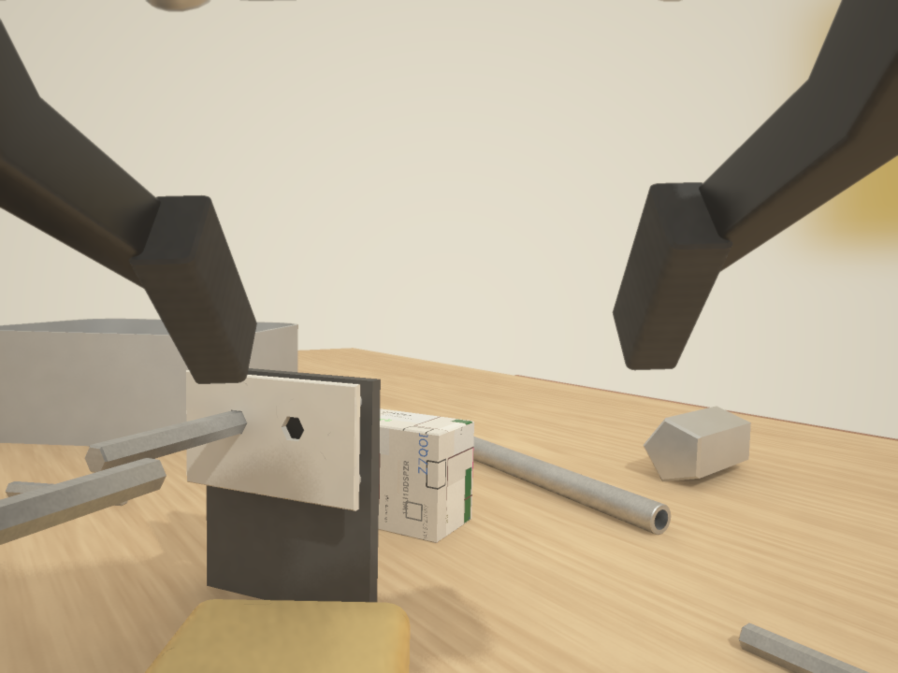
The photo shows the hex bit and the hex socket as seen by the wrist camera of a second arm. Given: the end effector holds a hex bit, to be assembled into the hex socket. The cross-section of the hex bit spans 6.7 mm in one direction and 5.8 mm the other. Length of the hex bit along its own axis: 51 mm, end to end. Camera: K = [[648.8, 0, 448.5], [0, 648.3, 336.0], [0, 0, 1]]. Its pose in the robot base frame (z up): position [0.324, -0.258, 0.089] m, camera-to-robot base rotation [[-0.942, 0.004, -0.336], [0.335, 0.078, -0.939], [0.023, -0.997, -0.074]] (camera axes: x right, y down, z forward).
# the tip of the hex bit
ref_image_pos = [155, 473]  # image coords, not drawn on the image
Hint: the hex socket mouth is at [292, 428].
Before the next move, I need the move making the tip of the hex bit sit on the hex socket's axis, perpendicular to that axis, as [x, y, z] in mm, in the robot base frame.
[-0.1, 0.1, 0.1]
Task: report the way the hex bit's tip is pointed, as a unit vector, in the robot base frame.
[-0.67, -0.75, 0.00]
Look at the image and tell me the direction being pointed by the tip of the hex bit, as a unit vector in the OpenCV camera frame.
[0.38, -0.06, 0.92]
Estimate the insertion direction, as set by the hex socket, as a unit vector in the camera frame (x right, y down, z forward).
[0.38, -0.06, 0.92]
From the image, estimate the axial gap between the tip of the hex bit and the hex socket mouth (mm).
44.3
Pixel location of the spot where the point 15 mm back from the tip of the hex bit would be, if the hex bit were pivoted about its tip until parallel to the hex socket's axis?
[85, 495]
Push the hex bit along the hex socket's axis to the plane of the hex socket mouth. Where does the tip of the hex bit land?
[292, 429]
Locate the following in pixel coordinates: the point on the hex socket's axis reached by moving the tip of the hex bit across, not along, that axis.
[155, 472]
